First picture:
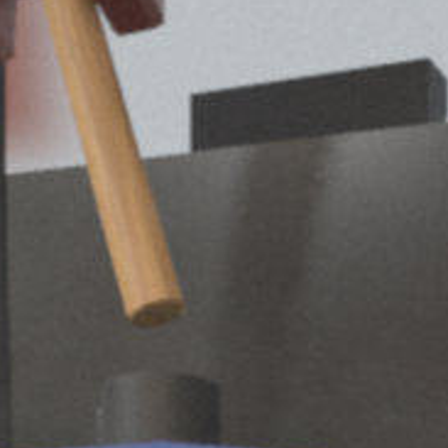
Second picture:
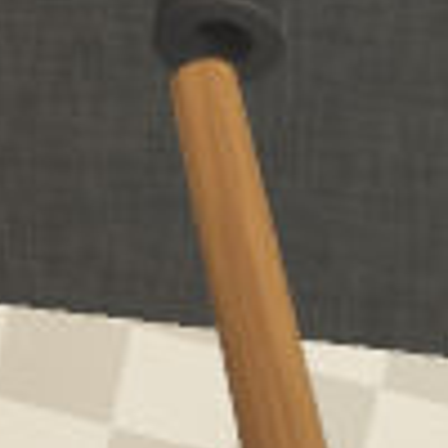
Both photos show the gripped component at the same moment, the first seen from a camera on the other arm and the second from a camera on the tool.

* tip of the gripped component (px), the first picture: (157, 315)
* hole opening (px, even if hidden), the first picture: (161, 388)
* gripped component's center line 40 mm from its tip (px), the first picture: (83, 51)
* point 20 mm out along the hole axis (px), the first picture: (161, 237)
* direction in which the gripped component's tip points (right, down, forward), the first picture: [0.25, 0.92, -0.28]
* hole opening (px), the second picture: (218, 44)
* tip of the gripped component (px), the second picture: (202, 80)
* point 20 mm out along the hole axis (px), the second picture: (201, 203)
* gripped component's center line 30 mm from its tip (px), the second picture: (260, 344)
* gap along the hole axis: 0.80 cm
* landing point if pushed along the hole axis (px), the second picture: (209, 20)
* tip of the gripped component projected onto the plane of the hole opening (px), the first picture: (157, 379)
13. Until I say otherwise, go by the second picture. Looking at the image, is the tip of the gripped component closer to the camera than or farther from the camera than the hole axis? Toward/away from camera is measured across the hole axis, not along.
closer
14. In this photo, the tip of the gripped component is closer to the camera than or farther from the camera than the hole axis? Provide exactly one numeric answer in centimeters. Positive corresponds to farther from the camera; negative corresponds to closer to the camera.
-0.37
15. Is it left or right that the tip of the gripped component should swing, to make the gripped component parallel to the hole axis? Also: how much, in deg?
right, 15°
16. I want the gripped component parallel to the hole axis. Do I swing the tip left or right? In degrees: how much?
right, 15°
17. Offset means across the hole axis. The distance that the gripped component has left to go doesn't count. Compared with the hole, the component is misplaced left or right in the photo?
Left
